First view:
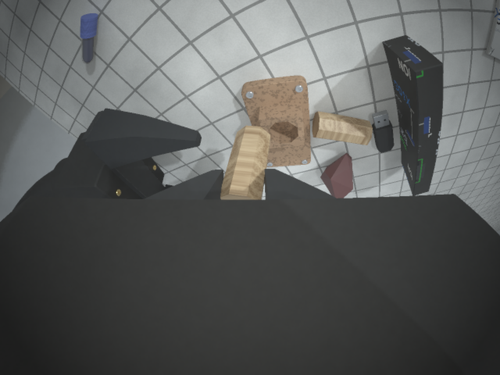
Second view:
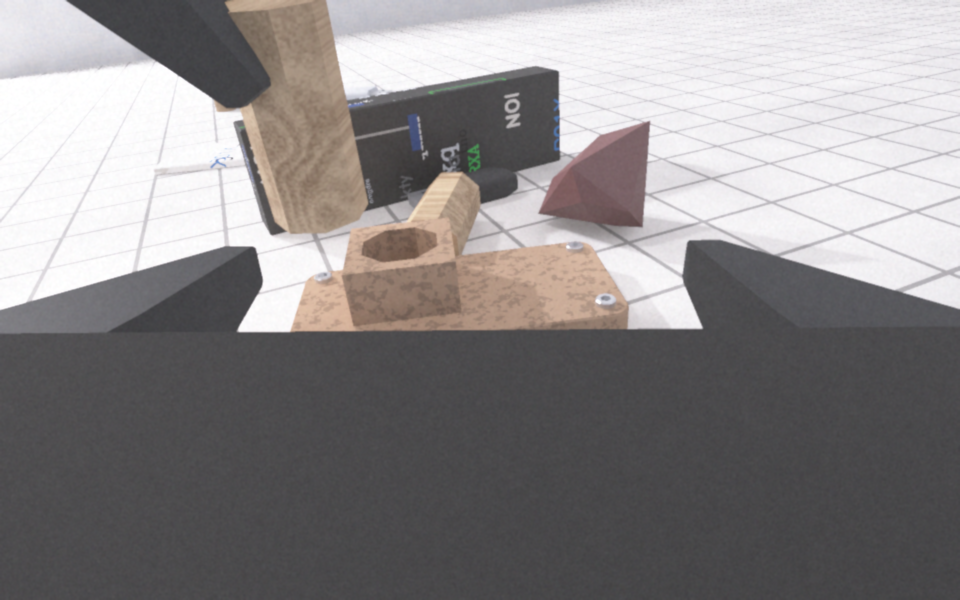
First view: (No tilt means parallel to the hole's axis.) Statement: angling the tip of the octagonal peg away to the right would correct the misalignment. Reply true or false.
false

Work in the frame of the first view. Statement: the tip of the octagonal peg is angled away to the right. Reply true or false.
true

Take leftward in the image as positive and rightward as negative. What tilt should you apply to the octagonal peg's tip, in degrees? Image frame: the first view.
4°

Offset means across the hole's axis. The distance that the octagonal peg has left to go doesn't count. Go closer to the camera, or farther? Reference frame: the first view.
Farther.

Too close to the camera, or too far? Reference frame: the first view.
Too close.

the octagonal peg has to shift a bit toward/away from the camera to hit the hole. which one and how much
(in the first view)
away, 10.7 mm

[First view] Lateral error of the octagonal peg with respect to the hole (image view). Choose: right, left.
Left

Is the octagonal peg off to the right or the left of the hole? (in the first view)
It's off to the left.

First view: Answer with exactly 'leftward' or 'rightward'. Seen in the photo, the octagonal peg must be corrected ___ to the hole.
rightward
